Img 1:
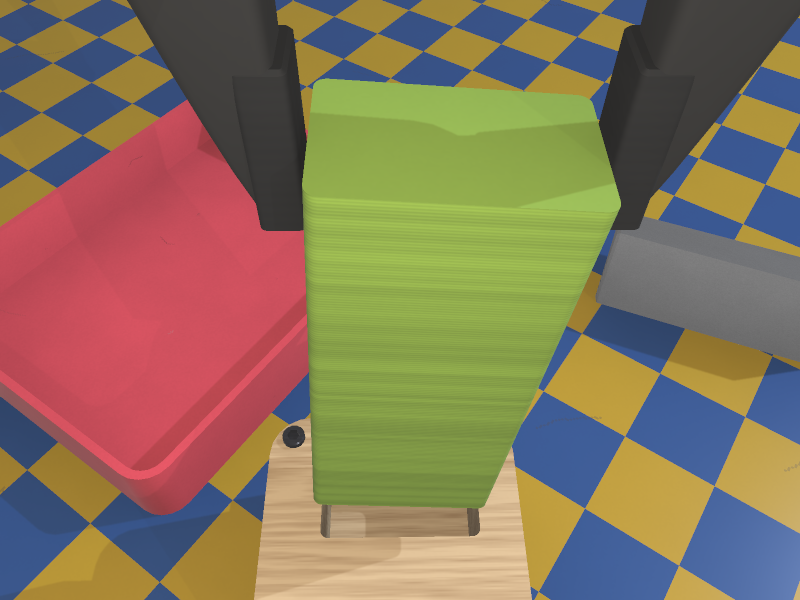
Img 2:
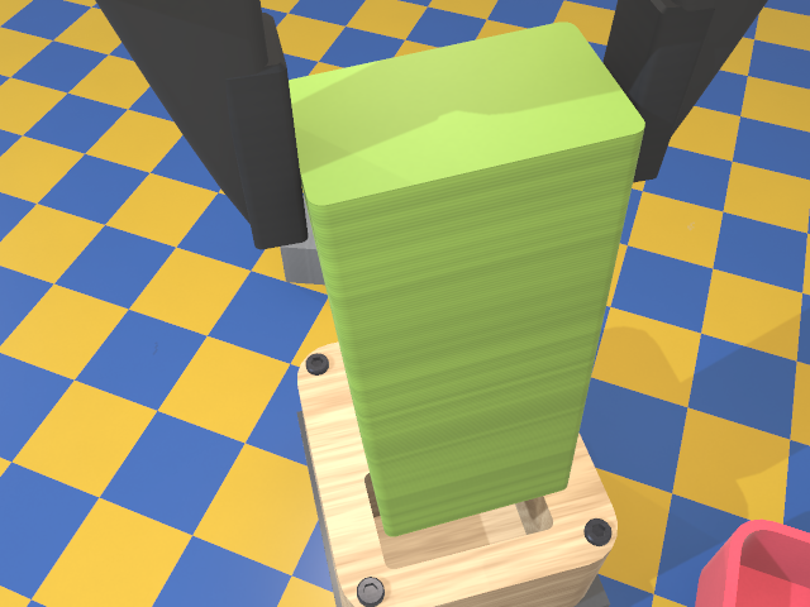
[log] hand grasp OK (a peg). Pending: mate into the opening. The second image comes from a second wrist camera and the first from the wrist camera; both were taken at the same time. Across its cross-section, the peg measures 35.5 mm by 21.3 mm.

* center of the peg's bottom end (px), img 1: (400, 458)
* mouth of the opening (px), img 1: (399, 491)
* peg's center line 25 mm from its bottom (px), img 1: (411, 398)
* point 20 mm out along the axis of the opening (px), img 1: (400, 451)
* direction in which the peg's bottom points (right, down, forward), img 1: [-0.08, 0.61, 0.79]
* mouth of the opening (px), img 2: (457, 500)
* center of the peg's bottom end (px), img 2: (462, 462)
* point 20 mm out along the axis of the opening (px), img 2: (463, 455)
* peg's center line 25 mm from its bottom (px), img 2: (460, 395)
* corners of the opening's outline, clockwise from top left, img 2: (362, 474), (519, 436), (556, 527), (386, 571)
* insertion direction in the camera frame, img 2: [0.00, 0.63, 0.78]
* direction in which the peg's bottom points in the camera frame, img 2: [0.07, 0.62, 0.78]
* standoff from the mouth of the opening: 17 mm
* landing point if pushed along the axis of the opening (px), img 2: (457, 499)
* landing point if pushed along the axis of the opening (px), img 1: (399, 491)

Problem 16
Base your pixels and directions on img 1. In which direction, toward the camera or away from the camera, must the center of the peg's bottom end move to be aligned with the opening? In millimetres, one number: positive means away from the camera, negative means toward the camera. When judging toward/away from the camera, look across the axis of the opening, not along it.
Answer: 0

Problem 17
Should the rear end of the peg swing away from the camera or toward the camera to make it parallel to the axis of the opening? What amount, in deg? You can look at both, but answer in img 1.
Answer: 1° away

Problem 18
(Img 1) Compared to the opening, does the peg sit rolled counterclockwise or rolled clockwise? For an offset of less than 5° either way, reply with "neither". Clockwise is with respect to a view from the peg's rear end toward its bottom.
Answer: neither

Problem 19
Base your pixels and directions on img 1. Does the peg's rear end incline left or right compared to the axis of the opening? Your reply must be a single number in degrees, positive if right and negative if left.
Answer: 4

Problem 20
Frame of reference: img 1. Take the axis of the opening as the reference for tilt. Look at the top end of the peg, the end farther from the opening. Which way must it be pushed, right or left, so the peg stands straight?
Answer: Left

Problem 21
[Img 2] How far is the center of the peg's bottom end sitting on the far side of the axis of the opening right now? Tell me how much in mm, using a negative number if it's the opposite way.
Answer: 0

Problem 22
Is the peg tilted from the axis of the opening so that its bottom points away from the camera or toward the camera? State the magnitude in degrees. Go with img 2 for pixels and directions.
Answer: 1° away

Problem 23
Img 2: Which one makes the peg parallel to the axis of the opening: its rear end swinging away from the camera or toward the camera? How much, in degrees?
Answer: 1° away
